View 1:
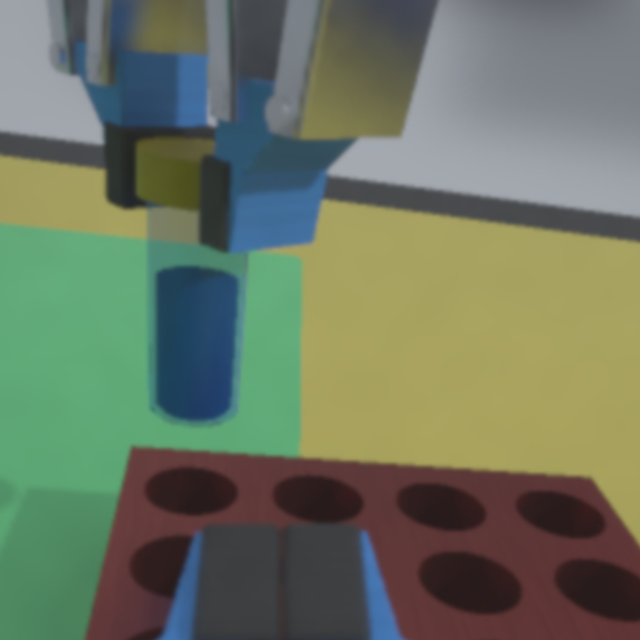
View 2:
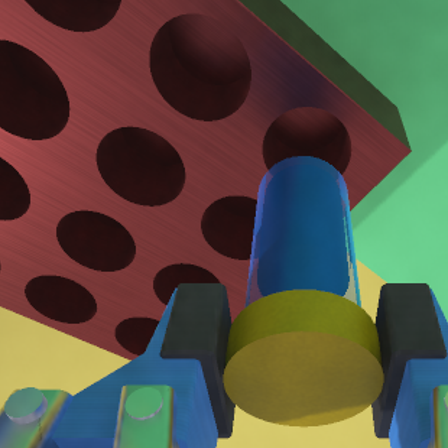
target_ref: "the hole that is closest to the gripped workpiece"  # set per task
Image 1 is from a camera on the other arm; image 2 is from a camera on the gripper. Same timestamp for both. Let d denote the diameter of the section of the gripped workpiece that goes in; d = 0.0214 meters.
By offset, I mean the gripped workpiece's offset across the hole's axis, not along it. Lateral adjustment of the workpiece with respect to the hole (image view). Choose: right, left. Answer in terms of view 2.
Right
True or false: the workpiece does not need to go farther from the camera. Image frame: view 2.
False
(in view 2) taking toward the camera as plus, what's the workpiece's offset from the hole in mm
+1.0 mm
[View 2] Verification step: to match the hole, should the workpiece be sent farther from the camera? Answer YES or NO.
YES
